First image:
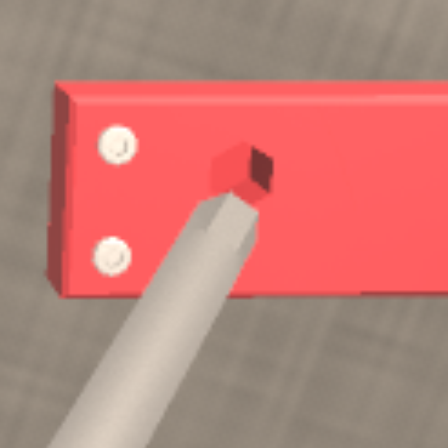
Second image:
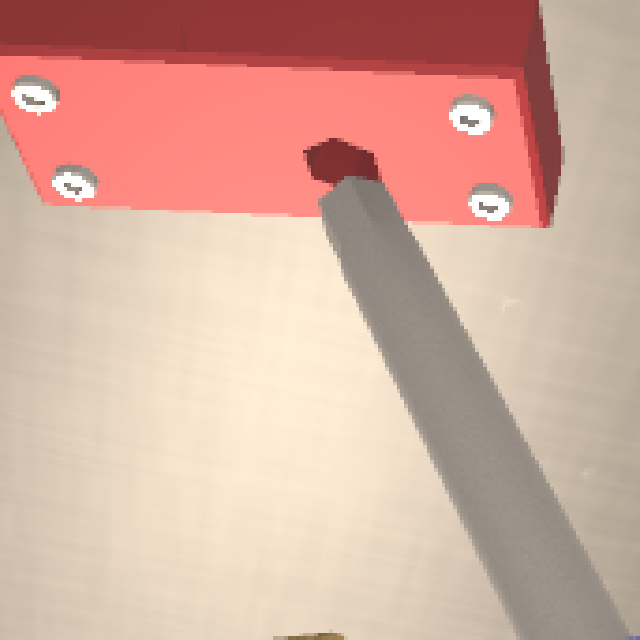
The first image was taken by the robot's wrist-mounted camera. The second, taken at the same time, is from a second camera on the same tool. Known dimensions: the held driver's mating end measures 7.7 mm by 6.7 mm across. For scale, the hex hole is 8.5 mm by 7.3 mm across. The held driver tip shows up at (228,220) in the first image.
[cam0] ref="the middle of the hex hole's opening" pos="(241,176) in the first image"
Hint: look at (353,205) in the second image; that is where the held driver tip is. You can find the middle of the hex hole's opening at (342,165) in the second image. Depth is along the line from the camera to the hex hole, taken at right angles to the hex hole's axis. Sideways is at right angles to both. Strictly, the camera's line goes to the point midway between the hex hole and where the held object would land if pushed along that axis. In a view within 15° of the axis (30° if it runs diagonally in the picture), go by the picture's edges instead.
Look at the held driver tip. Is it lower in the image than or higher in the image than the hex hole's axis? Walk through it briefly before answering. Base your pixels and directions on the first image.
Tip at (228,220), hex hole at (241,176)
Gap along the axis ≈ 8.0 mm
Pushed straight in, it lands at (210,204)
Its miss has a component of 27.5 px toward the bottom of the picture
Scale that way ≈ 8.42 px/mm
Offset = 27.5 / 8.42 = 3.3 mm
Answer: lower
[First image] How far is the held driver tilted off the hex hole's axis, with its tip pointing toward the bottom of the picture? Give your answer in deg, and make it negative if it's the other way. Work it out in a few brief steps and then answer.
Tip at (228,220)
30 mm back along its center line: (150,355)
If it were straight, that would be at (310,291)
The difference has a component of 75.1 px toward the bottom of the picture
At about 9.76 px/mm, that's 75.1 / 9.76 = 7.7 mm
Its rear end leans asin(7.7 / 30) = 15° that way, so its tip points toward the top of the picture
Answer: -15
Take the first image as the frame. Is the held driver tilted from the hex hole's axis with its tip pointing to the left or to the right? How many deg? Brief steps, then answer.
Tip at (228,220)
30 mm back along its center line: (150,355)
If it were straight, that would be at (310,291)
The difference has a component of 142.7 px to the left
At about 10.03 px/mm, that's 142.7 / 10.03 = 14.2 mm
Its rear end leans asin(14.2 / 30) = 28° that way, so its tip points to the right
Answer: right, 28 deg
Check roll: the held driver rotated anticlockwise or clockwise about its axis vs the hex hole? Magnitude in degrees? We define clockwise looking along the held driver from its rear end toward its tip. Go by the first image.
clockwise, 1 deg
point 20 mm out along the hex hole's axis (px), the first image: (292,215)
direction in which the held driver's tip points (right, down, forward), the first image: [0.43, -0.47, 0.77]
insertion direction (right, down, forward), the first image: [-0.05, -0.26, 0.96]
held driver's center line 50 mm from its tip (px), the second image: (507,507)
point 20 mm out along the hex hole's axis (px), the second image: (300,320)
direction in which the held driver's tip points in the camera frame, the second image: [-0.43, -0.55, 0.72]
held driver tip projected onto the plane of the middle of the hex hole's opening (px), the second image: (369,145)
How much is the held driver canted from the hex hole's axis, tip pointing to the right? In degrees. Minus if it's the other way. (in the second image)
-21
